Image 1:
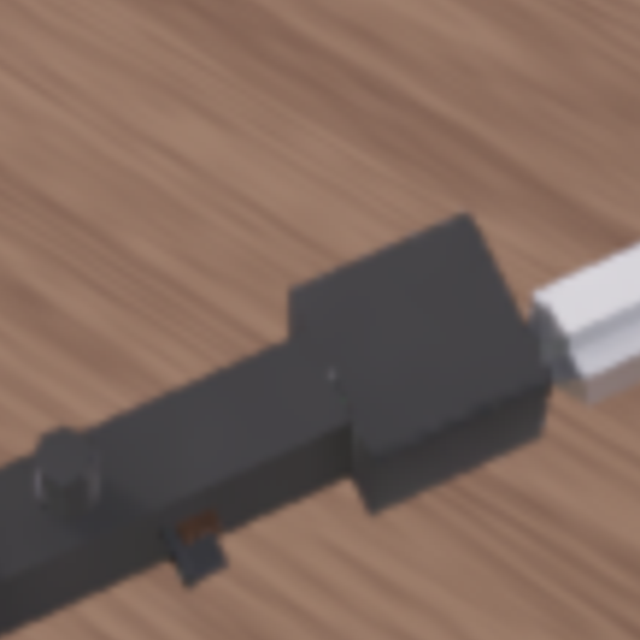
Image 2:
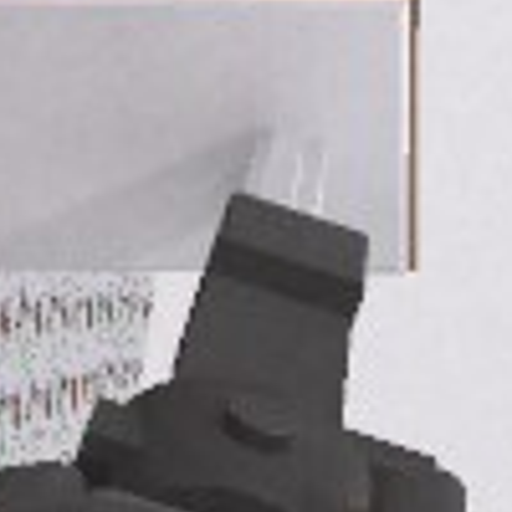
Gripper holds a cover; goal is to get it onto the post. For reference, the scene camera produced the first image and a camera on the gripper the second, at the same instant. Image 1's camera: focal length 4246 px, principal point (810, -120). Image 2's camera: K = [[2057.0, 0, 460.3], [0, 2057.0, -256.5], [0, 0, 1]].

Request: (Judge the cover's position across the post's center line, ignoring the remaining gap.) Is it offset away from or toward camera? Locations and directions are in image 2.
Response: Toward
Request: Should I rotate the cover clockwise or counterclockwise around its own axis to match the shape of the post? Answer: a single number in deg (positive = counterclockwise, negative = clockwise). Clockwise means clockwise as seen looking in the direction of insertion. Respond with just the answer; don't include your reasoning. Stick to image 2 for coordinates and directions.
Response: +19
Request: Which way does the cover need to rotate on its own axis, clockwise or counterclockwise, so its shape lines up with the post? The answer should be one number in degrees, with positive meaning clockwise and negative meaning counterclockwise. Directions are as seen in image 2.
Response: -19
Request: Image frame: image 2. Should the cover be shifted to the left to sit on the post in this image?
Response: Yes
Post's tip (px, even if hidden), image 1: (536, 361)
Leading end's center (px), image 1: (507, 324)
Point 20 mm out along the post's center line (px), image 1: (276, 479)
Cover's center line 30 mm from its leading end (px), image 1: (111, 503)
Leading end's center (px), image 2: (278, 278)
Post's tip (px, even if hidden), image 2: (259, 301)
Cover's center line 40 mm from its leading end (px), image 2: (240, 464)
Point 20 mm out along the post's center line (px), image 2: (241, 385)
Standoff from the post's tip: 0.9 mm
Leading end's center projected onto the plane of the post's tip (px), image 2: (279, 275)
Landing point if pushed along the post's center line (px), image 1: (518, 319)
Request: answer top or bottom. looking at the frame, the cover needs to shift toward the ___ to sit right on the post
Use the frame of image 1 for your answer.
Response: bottom
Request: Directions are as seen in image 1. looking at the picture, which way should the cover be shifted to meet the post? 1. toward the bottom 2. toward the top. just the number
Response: 1
